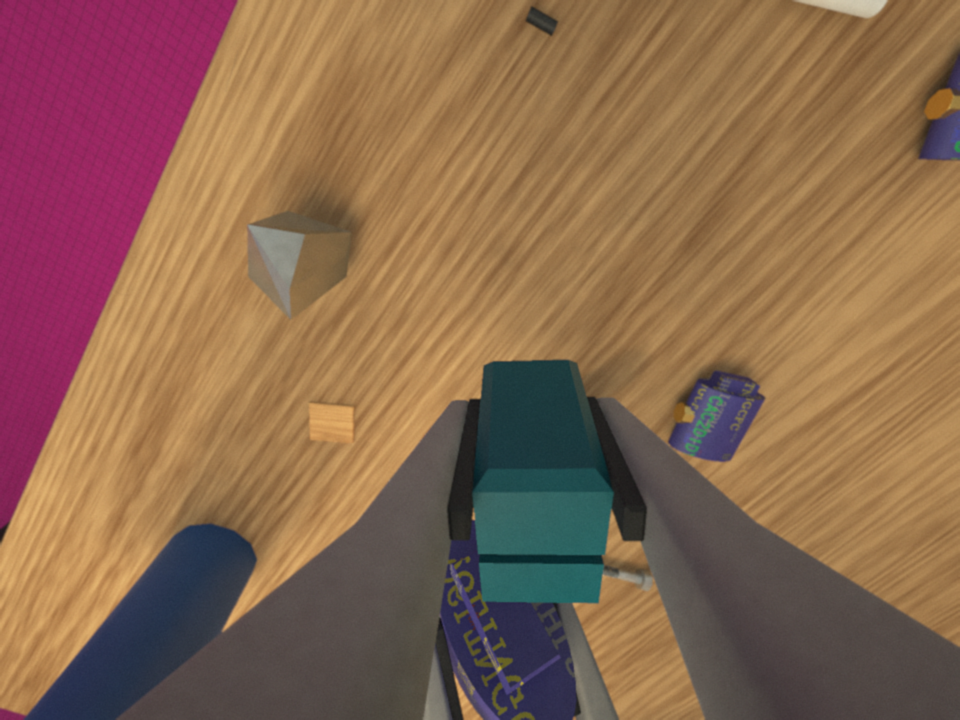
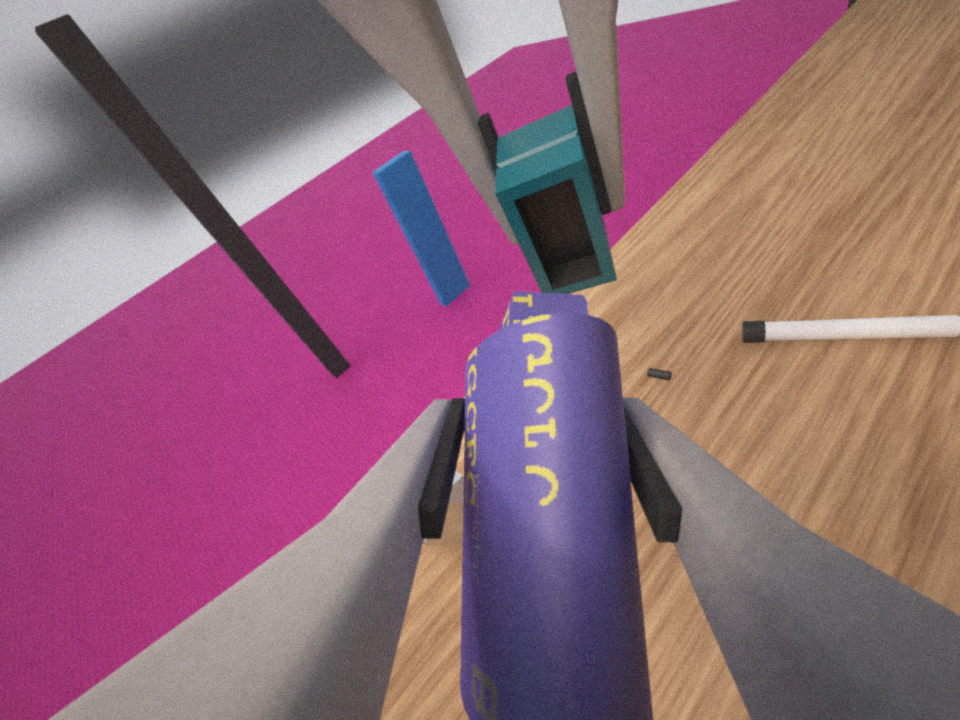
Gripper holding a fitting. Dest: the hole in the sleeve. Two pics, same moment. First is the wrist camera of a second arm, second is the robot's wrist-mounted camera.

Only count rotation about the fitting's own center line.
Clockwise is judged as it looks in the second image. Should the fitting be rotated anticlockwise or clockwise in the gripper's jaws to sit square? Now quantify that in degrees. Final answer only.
Anticlockwise, 10°
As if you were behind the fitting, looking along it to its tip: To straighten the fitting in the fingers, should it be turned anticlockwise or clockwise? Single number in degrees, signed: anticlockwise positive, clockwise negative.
10
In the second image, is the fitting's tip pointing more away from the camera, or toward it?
Away
